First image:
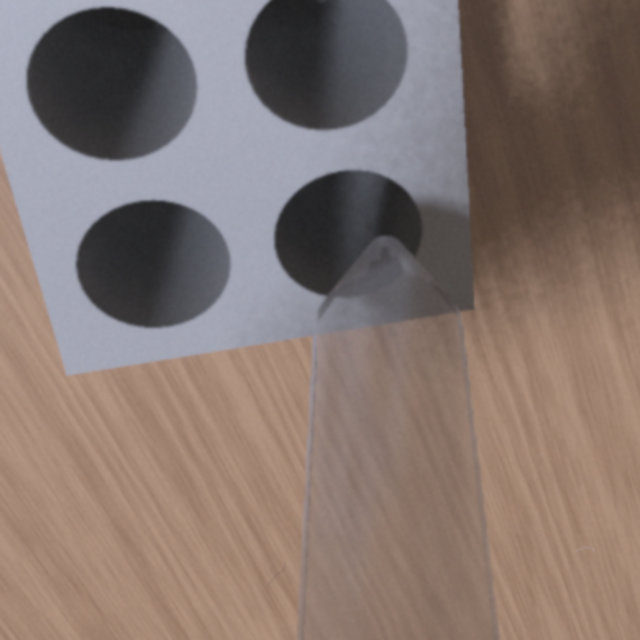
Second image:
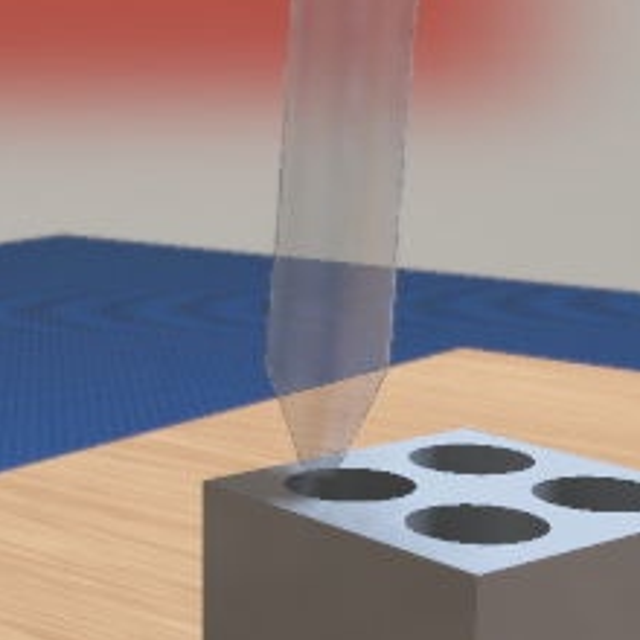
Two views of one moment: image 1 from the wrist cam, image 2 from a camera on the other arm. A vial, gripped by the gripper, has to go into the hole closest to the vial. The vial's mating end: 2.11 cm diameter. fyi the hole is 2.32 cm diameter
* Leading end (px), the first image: (385, 249)
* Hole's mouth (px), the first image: (348, 236)
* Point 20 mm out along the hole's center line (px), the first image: (366, 310)
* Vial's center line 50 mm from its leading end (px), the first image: (393, 508)
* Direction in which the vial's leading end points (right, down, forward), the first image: [-0.01, -0.56, 0.83]
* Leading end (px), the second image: (318, 475)
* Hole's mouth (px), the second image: (350, 484)
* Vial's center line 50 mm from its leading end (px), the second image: (340, 187)
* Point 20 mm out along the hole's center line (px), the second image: (352, 372)
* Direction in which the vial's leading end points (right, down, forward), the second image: [-0.06, 0.99, 0.10]
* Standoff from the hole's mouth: 2 mm
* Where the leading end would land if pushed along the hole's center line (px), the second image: (318, 486)
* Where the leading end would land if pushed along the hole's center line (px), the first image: (383, 243)
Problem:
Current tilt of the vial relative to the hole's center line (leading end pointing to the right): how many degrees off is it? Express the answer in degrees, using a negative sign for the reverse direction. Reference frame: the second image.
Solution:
-3
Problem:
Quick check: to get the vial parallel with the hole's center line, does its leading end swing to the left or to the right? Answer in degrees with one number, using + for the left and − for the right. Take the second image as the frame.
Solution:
-3
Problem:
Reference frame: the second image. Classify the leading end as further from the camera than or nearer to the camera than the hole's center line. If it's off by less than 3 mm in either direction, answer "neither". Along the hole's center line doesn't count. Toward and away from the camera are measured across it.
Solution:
neither
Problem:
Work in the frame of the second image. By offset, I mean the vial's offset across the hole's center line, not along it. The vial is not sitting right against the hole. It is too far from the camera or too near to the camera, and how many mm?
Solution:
Too near to the camera, by 2 mm.
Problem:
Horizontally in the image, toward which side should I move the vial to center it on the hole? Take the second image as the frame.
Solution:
The right.
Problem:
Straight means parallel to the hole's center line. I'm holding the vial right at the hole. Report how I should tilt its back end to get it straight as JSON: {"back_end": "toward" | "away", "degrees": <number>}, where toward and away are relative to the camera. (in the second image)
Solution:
{"back_end": "toward", "degrees": 9}
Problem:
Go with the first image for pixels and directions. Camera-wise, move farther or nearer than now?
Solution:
Nearer
